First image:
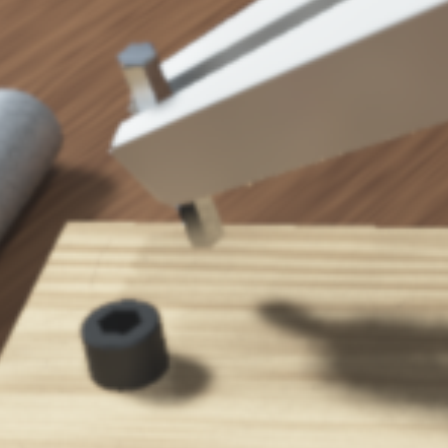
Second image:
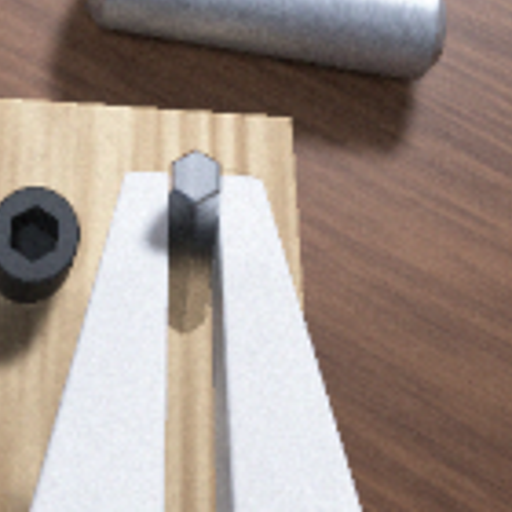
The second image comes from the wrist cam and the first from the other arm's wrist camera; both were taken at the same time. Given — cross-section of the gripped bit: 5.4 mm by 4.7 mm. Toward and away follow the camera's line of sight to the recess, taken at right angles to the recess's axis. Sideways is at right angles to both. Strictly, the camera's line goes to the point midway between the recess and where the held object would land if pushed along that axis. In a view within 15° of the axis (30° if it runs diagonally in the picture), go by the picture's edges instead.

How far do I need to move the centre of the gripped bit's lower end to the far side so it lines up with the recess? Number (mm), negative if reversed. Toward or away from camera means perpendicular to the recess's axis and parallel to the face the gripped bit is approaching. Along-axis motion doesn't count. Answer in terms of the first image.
-12.9
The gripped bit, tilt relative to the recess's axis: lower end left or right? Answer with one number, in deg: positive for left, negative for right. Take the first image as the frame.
-8.0
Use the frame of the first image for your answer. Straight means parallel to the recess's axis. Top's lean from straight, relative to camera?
5.4° toward the camera.
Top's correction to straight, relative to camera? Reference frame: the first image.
5.4° away from the camera.
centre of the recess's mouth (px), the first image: (119, 321)
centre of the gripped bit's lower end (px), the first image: (207, 237)
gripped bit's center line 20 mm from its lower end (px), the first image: (164, 125)
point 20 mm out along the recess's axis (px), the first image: (92, 194)
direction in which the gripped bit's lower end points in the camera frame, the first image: [0.14, 0.72, 0.68]
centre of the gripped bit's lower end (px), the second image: (183, 310)
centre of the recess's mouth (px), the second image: (34, 233)
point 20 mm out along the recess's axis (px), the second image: (51, 168)
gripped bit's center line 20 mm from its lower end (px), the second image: (190, 231)
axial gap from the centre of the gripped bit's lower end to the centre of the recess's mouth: 1.5 mm
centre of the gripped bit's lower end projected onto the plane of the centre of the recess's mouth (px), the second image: (181, 314)
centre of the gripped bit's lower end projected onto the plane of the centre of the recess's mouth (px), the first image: (208, 246)
